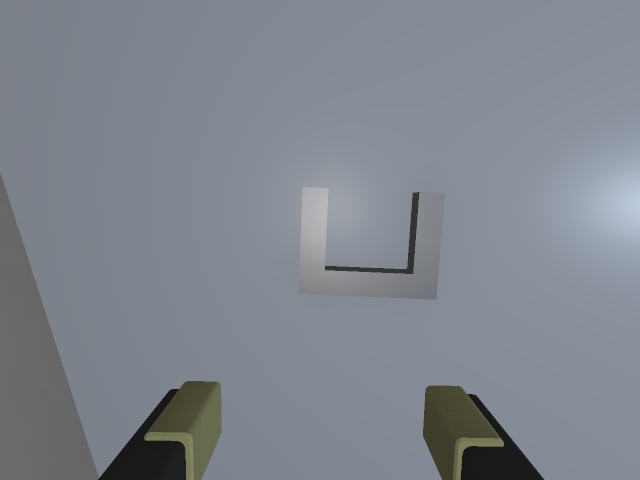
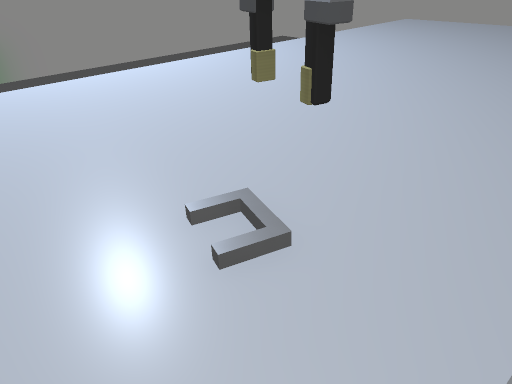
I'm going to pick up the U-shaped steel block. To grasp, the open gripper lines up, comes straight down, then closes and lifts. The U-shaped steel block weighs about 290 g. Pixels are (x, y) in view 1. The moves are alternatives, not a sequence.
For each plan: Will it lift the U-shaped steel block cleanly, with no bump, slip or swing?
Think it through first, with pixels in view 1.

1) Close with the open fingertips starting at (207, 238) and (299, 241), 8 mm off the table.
Way in: a finger hits the U-shaped steel block at (316, 230).
Answer: No

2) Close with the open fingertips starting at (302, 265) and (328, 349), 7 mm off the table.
Way in: a finger hits the U-shaped steel block at (312, 264).
Answer: No

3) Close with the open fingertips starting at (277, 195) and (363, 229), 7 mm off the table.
Way in: clear.
The fingers overlap it by 7 mm from their tips.
Width at the pads: 19 mm
Once gripped, the pads press on it head-on.
Weight: about 290 g
Center of mass: (368, 254), 41 mm horizontally from the middle of where it's gripped
The pads can hold that.
Answer: Yes

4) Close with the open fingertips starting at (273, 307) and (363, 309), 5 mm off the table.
Way in: clear.
Between the pads: nothing. They close 4 mm to the side of it.
Answer: No
